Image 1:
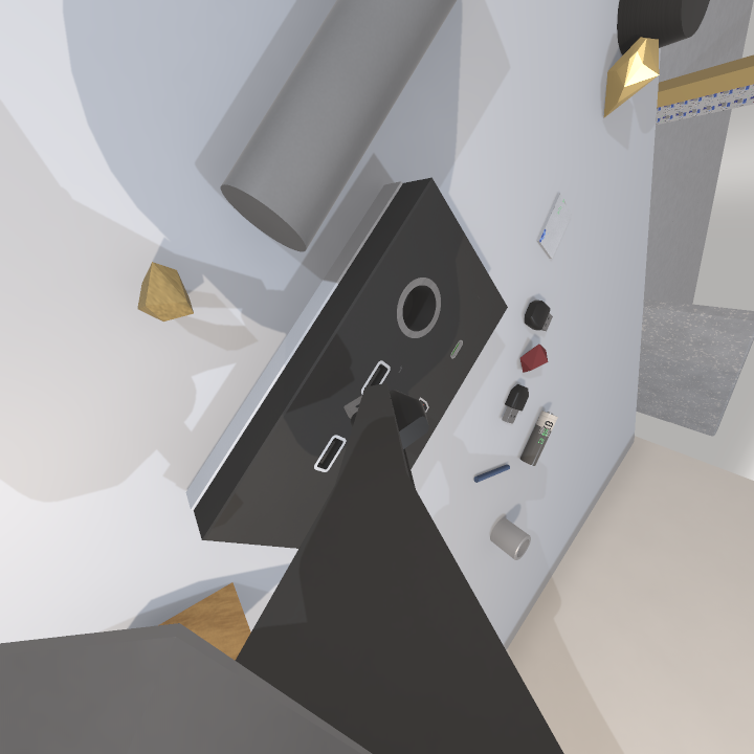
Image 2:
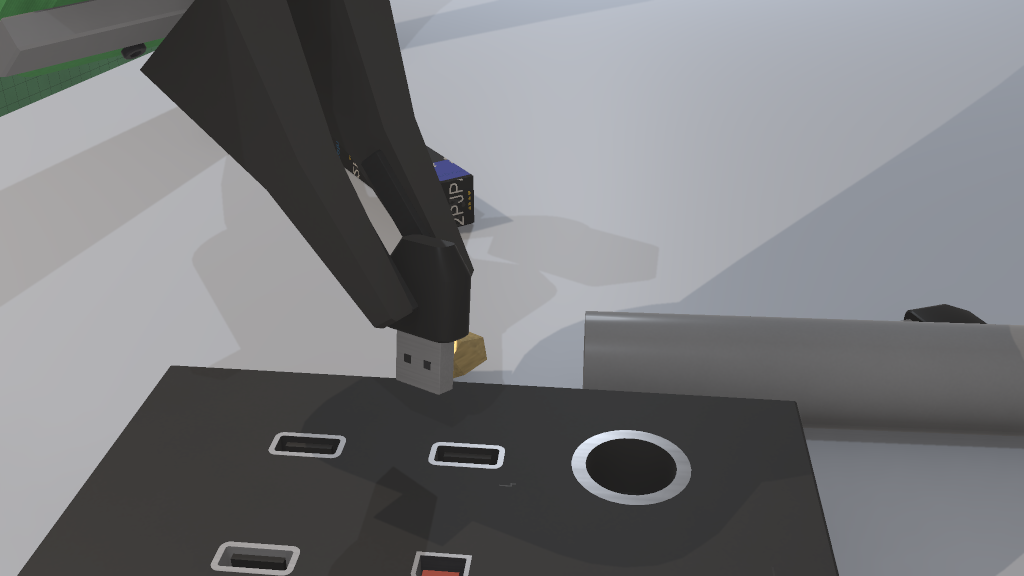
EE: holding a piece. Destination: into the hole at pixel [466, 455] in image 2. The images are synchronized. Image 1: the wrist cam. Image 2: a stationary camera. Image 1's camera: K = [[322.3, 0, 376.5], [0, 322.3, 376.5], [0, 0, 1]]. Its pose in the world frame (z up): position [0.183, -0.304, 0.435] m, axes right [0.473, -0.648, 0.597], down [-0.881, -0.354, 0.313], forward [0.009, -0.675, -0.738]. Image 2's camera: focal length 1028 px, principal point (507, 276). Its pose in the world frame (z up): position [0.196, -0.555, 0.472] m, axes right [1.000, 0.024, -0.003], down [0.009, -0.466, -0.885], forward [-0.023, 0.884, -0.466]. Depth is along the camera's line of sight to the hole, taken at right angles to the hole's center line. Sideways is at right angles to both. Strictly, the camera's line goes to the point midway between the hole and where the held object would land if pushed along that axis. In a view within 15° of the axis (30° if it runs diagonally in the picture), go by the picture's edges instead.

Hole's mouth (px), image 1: (375, 380)
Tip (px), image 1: (360, 402)
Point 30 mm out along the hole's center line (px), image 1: (432, 410)
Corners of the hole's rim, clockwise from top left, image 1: (380, 363), (388, 369), (371, 396), (362, 391)
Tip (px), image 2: (423, 384)
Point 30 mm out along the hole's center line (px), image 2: (463, 327)
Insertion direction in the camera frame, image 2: [0.00, 0.88, 0.47]
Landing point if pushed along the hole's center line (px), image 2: (425, 424)
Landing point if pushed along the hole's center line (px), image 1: (345, 392)

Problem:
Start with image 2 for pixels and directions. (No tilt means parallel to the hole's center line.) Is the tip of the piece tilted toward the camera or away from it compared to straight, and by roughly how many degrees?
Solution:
Toward the camera, 11°

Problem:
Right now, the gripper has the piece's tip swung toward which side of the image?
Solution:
Left

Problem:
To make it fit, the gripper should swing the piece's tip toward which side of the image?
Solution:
Right

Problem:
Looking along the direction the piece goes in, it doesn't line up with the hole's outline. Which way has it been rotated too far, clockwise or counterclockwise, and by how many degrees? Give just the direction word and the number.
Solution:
clockwise 31

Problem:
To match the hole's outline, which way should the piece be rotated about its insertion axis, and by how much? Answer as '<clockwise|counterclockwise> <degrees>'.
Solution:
counterclockwise 31

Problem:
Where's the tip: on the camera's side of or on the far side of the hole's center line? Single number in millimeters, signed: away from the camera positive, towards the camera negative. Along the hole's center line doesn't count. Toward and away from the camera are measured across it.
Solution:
11

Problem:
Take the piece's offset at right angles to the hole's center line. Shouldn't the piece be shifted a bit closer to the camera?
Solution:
Yes

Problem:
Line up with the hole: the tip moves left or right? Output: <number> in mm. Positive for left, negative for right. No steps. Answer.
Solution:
-8

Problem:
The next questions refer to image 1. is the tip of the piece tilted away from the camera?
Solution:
yes

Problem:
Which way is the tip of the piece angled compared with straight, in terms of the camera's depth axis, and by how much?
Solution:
Away from the camera, 12°
